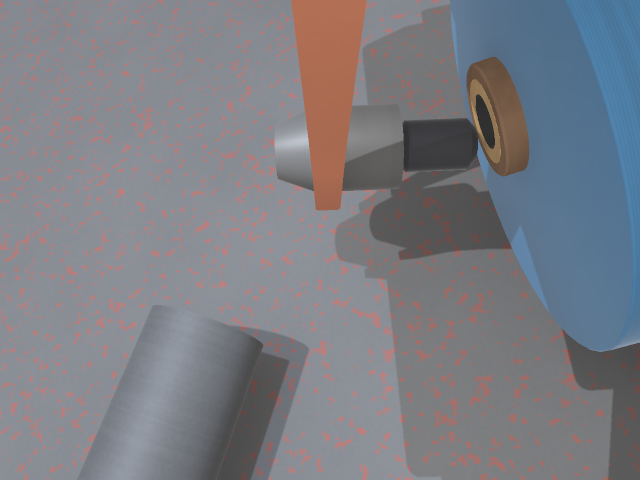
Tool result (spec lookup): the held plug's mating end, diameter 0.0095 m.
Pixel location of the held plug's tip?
(472, 143)

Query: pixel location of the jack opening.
(484, 121)

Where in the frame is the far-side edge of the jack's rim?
(479, 124)

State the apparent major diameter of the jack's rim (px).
57 px

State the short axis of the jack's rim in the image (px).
13 px

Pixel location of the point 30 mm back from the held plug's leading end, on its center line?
(310, 150)

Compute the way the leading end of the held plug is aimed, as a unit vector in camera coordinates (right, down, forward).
[1.00, -0.04, 0.00]

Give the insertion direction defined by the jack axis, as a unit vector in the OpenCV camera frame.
[0.95, -0.30, -0.12]

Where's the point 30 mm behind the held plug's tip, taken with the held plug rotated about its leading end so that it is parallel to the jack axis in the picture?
(318, 193)

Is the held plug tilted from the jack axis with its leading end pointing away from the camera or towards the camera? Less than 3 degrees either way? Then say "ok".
Away

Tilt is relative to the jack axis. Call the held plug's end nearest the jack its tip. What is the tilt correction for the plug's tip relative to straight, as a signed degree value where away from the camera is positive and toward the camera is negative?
-5°

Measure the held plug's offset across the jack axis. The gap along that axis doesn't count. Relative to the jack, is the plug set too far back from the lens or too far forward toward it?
Too far back from the lens, 4.5 mm.

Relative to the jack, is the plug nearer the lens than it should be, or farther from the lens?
Farther

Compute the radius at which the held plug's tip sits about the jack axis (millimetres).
5.5 mm
